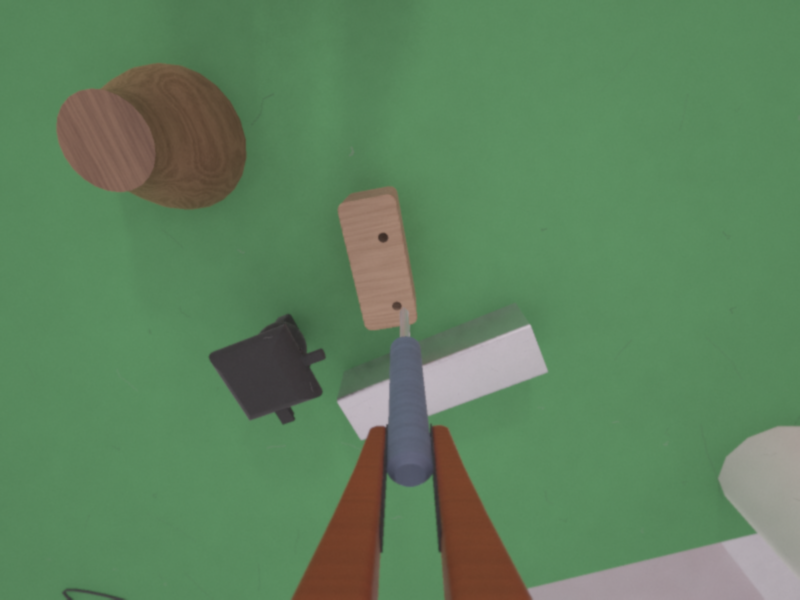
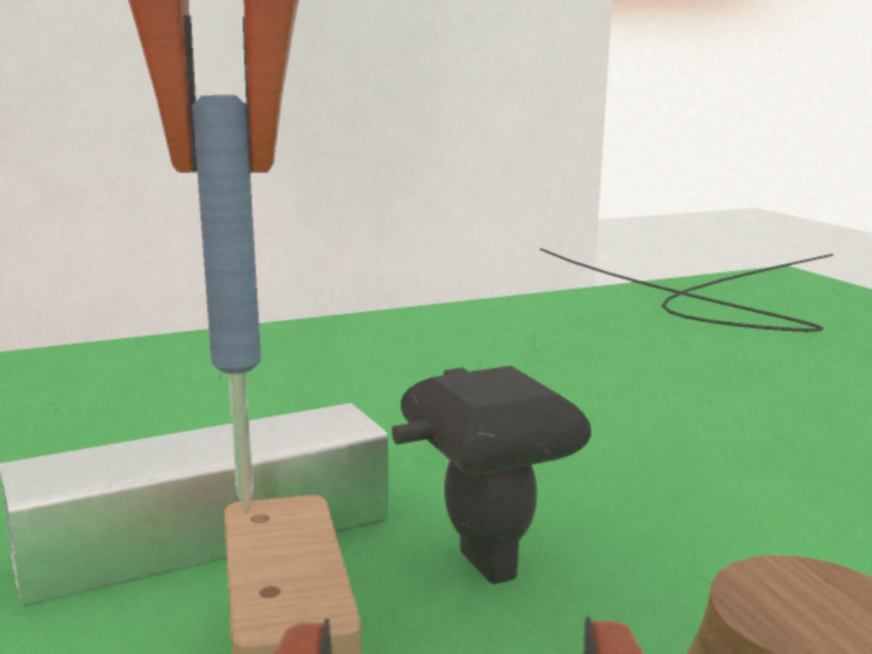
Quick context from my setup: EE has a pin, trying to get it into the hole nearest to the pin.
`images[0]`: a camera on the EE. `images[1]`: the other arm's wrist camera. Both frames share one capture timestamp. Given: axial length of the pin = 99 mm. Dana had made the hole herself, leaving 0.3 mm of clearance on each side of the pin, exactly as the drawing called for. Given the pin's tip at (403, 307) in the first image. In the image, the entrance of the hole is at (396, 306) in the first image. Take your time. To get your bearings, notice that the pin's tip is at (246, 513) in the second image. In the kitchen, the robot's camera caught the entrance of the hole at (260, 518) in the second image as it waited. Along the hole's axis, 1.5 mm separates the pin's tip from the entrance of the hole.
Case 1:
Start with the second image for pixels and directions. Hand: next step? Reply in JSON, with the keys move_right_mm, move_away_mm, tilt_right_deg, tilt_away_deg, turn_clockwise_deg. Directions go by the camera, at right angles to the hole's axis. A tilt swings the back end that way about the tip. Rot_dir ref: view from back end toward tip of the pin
{"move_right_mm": 3.2, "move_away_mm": -0.4, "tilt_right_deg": 1, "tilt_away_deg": -1, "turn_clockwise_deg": 0}
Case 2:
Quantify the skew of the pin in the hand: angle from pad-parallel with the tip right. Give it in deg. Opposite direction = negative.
1
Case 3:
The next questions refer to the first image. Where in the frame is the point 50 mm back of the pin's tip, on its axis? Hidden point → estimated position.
(406, 365)
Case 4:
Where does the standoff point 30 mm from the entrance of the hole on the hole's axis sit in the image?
(395, 335)
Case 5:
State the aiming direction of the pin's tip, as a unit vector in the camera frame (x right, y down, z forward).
[-0.01, -0.39, 0.92]
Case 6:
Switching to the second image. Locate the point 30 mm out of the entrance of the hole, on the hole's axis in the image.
(255, 404)
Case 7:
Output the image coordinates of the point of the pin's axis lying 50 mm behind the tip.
(233, 315)
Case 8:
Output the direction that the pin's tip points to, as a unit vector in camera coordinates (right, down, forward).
[0.01, 0.96, 0.27]
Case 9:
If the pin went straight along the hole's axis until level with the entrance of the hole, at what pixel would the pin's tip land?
(246, 519)
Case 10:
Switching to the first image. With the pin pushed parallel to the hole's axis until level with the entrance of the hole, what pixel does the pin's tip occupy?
(403, 306)
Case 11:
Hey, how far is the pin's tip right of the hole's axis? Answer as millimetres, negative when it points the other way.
3.2
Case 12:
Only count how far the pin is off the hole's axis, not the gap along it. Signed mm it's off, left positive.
-3.2 mm
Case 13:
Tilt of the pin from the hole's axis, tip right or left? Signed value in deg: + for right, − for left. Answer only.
-1
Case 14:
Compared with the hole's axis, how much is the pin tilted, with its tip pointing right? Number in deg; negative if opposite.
-1
